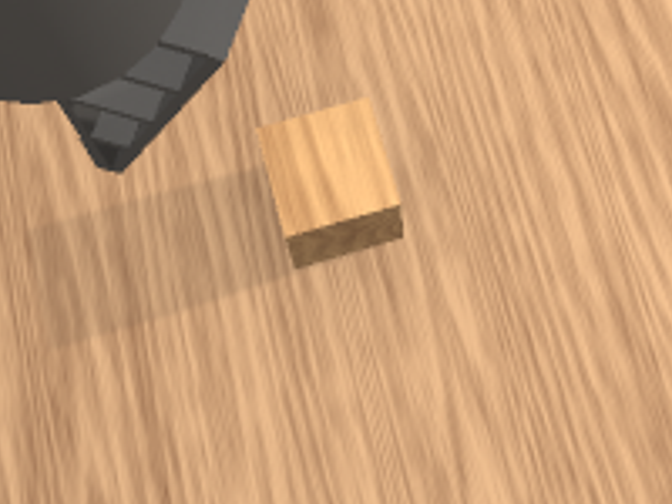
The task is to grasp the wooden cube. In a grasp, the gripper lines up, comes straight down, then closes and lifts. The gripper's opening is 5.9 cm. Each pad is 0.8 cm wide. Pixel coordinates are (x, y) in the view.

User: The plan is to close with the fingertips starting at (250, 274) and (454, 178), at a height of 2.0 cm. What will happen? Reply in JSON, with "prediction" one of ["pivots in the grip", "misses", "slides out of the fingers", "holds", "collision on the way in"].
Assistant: {"prediction": "holds"}
